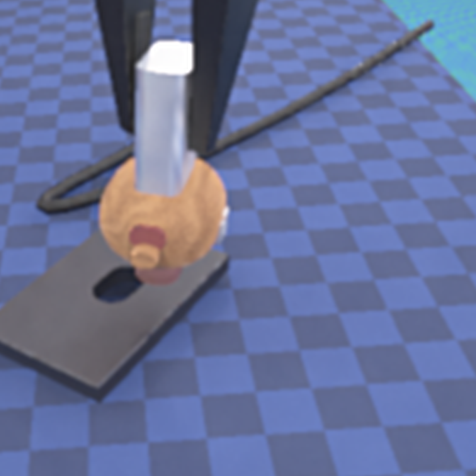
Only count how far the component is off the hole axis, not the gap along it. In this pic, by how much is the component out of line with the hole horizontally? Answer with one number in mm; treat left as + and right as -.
-11.3 mm
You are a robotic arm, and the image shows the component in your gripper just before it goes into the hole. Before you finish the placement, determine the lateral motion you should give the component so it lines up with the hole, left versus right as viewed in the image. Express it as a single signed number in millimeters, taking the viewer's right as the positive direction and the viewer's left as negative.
-11.3 mm
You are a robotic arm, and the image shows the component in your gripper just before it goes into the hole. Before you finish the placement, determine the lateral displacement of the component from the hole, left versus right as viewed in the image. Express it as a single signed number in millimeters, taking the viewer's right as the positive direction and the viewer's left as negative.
+11.3 mm
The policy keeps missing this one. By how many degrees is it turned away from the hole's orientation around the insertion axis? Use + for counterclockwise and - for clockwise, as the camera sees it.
21°
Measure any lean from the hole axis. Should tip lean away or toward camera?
away
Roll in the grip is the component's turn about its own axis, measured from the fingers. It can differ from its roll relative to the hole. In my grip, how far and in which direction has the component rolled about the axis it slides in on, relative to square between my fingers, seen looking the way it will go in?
21° counterclockwise
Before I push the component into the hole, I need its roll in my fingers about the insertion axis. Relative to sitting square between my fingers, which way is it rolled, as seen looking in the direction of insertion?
Counterclockwise
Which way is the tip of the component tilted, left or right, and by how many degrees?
Left, 4 degrees
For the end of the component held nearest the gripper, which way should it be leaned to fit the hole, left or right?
left
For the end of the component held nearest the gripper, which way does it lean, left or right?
right
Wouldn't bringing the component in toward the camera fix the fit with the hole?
No
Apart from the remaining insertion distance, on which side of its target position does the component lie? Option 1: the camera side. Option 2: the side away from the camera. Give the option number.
1
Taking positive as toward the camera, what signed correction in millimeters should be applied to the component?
-8.8 mm
